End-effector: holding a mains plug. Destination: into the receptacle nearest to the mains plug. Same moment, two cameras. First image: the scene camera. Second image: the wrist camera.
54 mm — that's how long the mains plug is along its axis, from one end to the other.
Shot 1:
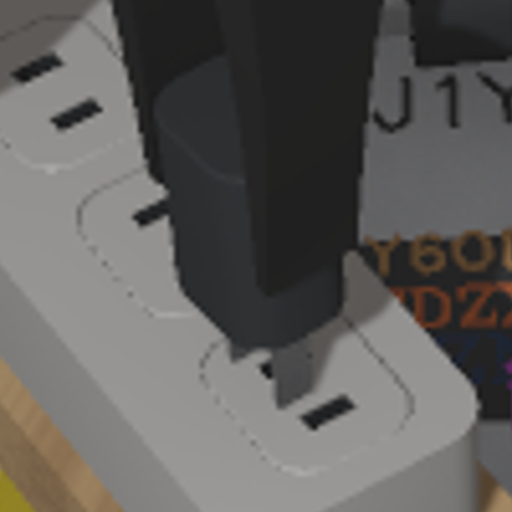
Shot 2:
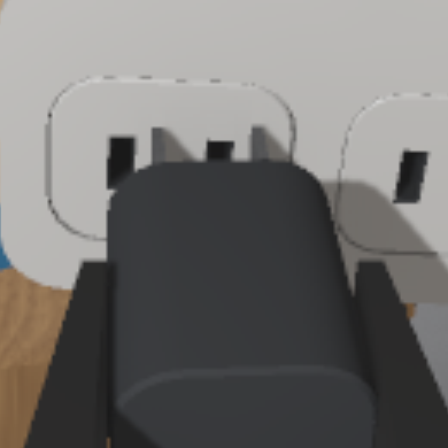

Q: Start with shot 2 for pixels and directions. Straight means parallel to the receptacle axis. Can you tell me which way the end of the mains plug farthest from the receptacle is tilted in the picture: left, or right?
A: Right

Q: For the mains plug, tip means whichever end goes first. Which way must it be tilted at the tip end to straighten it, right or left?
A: right

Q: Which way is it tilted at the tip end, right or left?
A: left

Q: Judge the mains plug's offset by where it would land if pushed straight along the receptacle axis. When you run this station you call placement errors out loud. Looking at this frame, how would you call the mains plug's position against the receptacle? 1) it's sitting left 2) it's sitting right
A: 2

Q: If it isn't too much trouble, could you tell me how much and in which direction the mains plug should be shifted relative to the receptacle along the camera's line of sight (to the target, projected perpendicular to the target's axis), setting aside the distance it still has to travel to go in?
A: 3.1 mm away from the camera

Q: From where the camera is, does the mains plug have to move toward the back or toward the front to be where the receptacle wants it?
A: back
